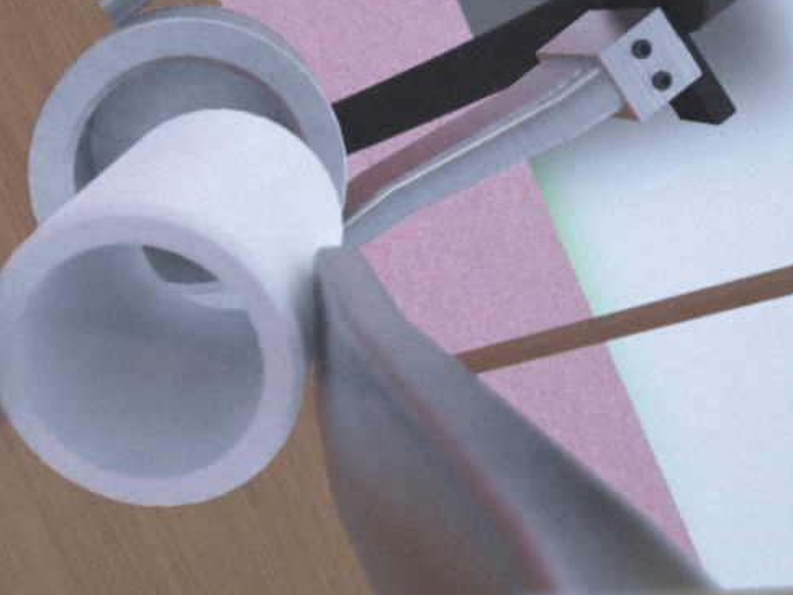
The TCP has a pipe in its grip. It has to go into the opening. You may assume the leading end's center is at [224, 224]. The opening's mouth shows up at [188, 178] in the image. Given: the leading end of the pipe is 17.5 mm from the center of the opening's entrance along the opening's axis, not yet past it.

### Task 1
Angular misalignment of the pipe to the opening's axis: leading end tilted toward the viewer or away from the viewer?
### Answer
toward

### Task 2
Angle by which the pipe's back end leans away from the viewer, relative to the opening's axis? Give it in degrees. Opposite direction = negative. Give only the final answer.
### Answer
+3

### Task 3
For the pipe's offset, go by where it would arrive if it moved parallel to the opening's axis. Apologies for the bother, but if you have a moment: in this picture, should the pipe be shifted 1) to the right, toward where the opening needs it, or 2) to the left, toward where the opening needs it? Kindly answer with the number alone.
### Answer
2

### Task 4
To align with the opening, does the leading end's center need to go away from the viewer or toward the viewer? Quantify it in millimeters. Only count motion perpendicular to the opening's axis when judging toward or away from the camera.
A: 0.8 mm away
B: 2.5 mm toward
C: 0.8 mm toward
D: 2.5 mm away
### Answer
B

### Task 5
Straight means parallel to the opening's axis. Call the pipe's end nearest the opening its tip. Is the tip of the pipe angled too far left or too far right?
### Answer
Too far right
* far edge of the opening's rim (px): [178, 286]
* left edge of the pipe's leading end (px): [110, 206]
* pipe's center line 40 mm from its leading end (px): [157, 333]
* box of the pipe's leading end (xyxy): [110, 109, 342, 334]
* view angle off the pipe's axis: 23 deg
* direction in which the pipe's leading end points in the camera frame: [0.14, -0.24, 0.96]
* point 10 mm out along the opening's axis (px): [185, 193]
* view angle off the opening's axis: 15 deg
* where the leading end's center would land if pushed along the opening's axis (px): [224, 195]
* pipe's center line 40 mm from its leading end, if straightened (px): [221, 323]
